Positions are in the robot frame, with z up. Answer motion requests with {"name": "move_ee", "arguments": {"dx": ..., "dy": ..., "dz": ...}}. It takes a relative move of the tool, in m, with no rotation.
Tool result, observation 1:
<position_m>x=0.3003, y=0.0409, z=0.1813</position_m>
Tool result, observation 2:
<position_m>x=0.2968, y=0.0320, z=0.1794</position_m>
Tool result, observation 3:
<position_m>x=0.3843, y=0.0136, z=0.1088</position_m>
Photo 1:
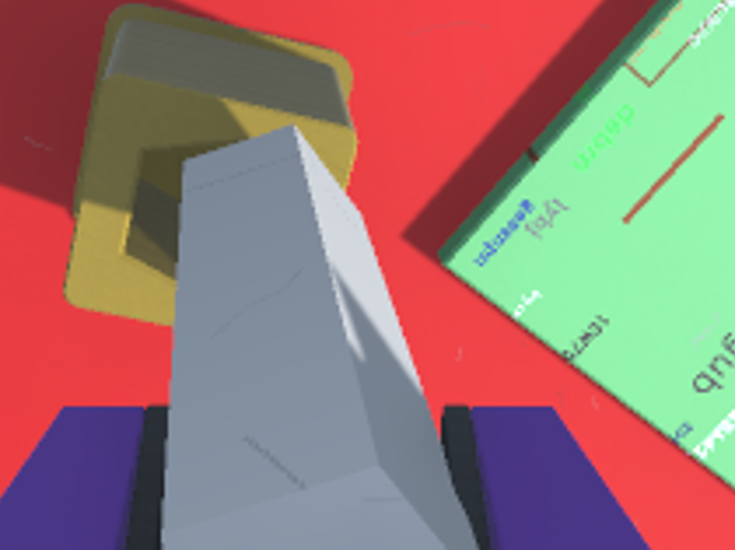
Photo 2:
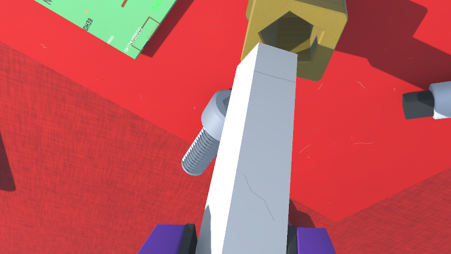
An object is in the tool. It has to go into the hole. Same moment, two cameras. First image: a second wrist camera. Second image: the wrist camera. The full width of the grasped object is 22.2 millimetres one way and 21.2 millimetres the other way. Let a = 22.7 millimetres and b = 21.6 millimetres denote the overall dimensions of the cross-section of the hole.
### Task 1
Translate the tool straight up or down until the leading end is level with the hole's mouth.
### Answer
{"name": "move_ee", "arguments": {"dx": 0.0000, "dy": 0.0000, "dz": -0.0111}}

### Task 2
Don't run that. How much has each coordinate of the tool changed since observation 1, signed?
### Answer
x=0.0840, y=-0.0273, z=-0.0725
